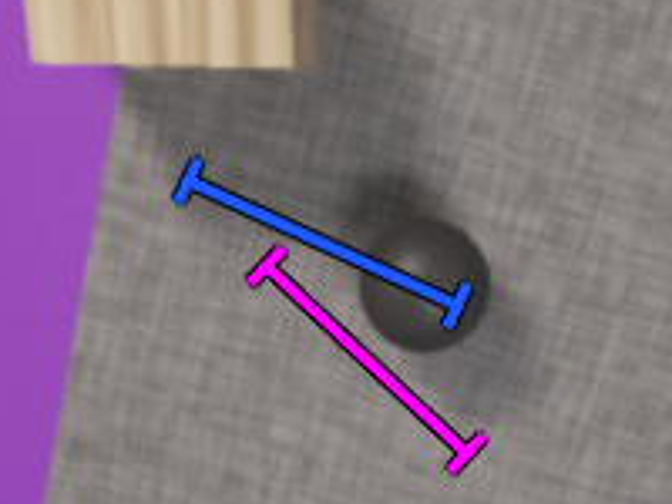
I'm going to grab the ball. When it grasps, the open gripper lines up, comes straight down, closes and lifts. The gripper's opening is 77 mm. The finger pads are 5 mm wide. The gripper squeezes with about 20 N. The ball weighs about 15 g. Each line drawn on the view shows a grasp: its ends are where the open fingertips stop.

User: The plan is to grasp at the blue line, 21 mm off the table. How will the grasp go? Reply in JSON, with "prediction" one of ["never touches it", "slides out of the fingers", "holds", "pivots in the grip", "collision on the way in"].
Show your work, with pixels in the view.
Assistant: Open fingertips: [188, 180] and [457, 305]
Way in: a finger hits the ball at [461, 309].
Answer: {"prediction": "collision on the way in"}
